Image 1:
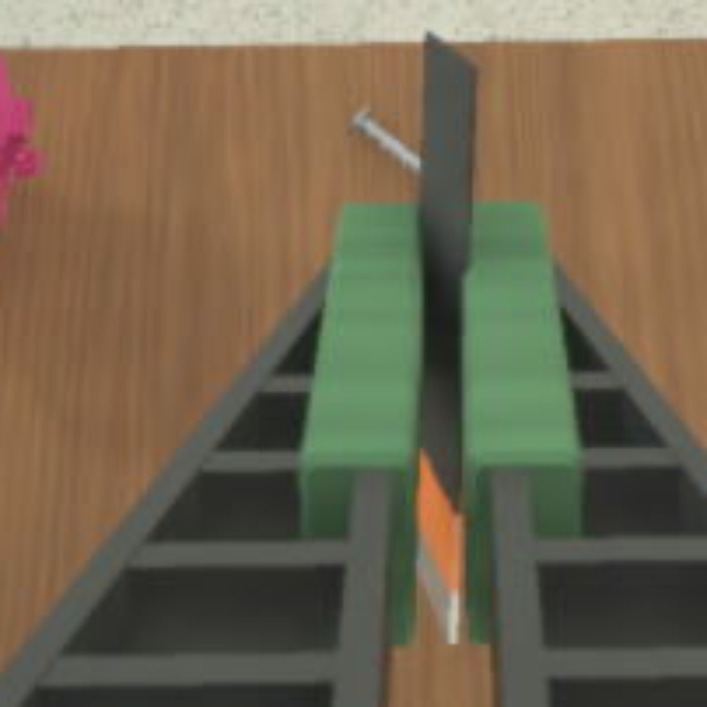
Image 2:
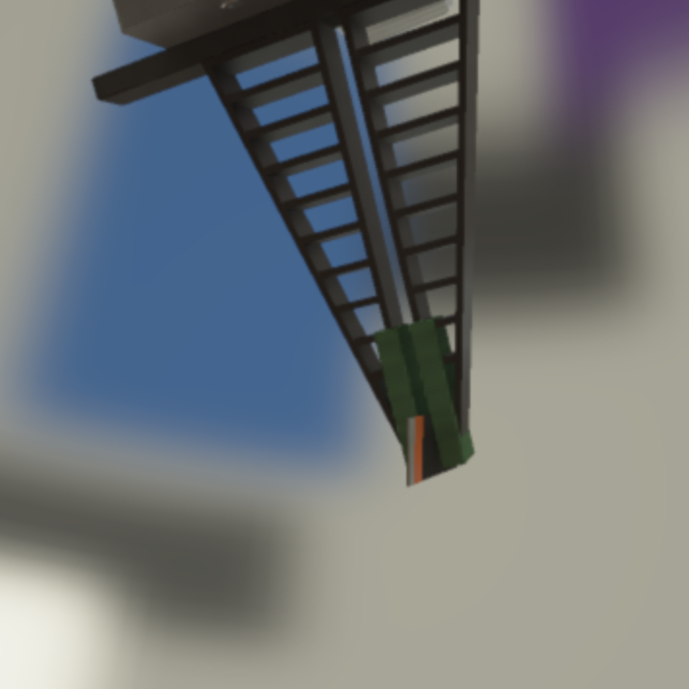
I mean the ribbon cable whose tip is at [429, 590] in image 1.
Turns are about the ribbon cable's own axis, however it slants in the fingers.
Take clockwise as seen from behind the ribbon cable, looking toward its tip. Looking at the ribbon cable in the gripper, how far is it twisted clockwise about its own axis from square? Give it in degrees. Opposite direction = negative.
-12.5
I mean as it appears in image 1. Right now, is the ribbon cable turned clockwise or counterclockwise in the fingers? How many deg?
Counterclockwise, 12.5 degrees
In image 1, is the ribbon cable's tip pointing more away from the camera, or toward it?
Away
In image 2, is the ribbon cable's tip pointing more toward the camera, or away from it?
Toward
